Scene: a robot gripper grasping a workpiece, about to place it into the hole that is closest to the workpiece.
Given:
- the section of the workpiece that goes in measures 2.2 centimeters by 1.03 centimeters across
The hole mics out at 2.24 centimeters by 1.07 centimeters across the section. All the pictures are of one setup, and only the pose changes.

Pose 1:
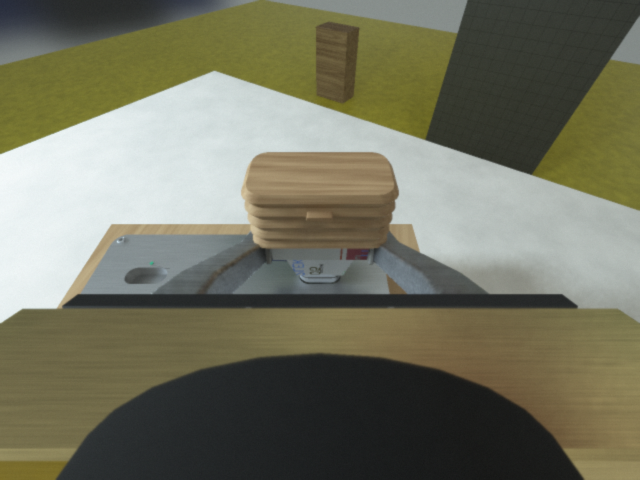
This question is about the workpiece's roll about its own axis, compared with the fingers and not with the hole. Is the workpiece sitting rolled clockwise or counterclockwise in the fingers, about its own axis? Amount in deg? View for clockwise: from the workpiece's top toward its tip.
0°
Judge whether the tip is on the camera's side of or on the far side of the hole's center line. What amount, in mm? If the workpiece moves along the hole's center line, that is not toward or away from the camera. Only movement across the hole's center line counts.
0 mm
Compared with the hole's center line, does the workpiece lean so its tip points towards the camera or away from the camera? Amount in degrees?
0°
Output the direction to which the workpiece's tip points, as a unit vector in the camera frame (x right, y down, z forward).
[0.00, 0.65, 0.76]
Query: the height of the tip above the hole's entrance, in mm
1 mm

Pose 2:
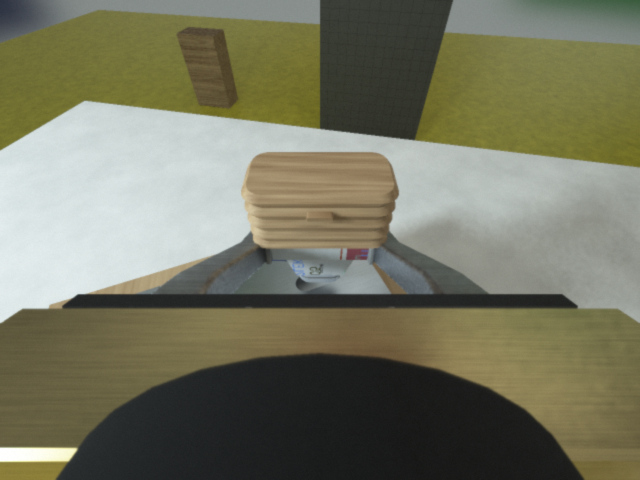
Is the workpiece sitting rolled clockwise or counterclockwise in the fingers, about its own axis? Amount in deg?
0°
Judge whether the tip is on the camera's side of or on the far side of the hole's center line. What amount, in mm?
Camera's side, 4 mm
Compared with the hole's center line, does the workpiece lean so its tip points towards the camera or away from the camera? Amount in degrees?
0°
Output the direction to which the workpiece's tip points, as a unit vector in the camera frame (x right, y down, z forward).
[0.00, 0.65, 0.76]
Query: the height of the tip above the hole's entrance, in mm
11 mm
